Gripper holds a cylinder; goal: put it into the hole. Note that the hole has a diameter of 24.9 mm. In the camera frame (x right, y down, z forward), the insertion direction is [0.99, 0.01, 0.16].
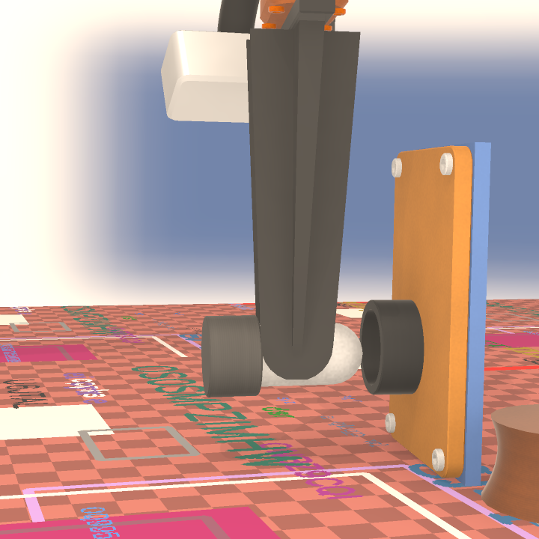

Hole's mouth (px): [370, 346]
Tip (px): [361, 352]
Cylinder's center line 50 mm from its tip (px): [208, 356]
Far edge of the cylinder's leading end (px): [359, 352]
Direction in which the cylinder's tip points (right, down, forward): [0.99, -0.01, 0.16]
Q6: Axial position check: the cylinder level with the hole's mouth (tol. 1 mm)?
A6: No
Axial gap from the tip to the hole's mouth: 3.8 mm
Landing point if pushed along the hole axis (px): [372, 352]
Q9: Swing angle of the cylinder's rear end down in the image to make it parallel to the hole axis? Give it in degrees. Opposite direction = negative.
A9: -1
